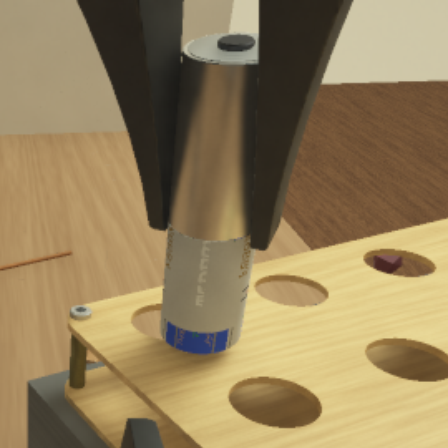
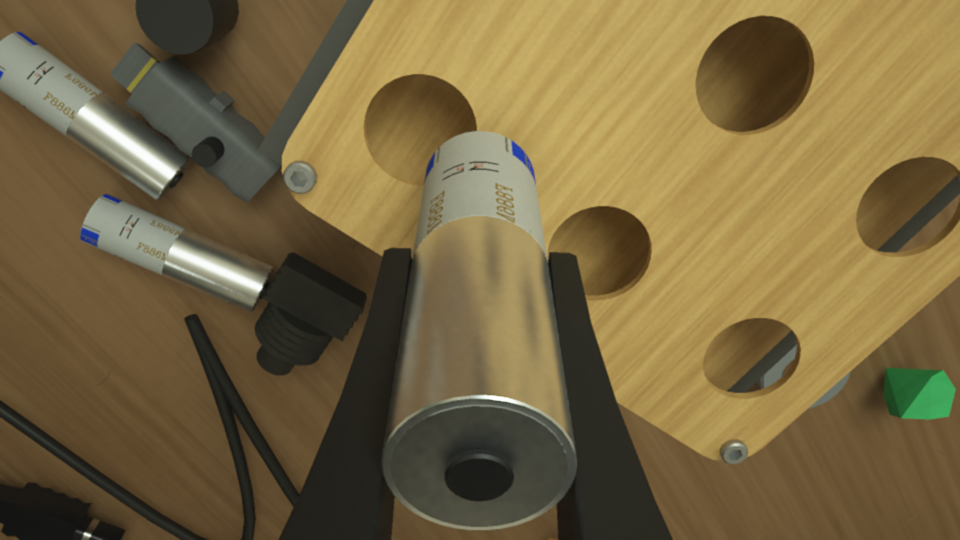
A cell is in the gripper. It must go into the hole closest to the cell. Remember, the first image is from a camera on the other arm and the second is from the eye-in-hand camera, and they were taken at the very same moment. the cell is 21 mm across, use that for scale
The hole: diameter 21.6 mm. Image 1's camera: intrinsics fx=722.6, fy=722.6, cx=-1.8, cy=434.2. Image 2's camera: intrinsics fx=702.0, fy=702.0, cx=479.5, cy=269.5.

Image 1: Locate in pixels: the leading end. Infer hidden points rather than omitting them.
(199, 331)

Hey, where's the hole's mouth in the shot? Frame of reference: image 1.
(168, 321)

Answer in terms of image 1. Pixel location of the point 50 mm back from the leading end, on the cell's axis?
(223, 145)

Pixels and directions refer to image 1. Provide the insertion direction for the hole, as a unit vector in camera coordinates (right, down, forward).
[0.02, 0.79, 0.61]

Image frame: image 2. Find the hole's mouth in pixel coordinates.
(420, 131)

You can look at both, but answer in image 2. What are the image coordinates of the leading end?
(479, 182)

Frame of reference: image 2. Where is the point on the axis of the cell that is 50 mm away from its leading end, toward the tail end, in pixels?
(479, 350)

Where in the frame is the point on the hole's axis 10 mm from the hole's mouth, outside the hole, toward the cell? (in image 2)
(416, 146)

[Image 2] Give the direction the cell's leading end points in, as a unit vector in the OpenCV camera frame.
[0.00, -0.55, 0.84]

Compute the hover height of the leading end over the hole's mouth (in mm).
4 mm

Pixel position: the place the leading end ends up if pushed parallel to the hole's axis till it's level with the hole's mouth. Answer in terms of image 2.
(479, 175)

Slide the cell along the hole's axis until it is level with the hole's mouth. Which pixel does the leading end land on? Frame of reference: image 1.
(197, 344)

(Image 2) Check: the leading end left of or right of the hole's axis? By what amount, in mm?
Right, 12 mm

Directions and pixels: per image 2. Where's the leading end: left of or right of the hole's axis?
Right

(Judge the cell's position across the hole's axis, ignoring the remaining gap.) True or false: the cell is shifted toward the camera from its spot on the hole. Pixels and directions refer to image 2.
False

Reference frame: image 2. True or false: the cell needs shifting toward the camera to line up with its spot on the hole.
True

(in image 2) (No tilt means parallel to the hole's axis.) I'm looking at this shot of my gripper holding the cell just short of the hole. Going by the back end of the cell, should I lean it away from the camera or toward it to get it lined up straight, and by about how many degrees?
Toward the camera, 7°

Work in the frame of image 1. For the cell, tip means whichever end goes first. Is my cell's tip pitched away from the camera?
Yes.

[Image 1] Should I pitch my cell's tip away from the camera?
No.

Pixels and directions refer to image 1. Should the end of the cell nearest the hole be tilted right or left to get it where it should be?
left

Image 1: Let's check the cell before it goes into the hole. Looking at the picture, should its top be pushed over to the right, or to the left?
Right

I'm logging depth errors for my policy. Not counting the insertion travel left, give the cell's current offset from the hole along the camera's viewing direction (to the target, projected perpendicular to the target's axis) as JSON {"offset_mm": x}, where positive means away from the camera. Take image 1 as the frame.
{"offset_mm": -11}
